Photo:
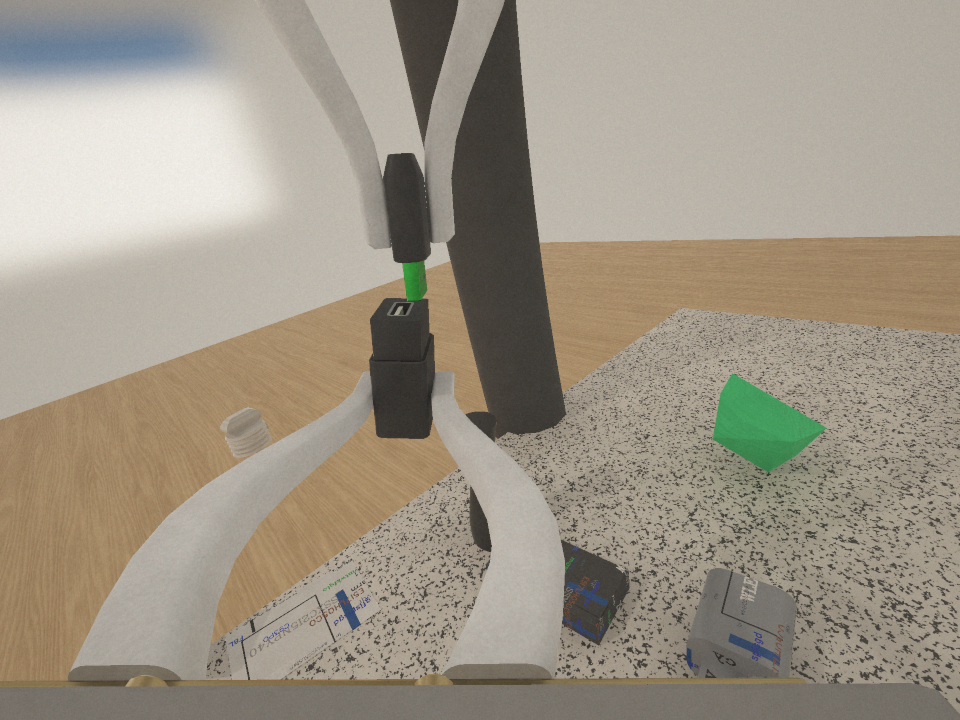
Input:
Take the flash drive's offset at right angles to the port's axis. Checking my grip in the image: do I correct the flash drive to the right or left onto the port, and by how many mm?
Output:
Left, 5.5 mm

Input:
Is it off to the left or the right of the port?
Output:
right

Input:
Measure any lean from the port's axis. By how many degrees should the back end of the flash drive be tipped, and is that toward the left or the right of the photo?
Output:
3.8°, toward the right.

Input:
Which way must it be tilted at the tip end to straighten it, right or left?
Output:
left
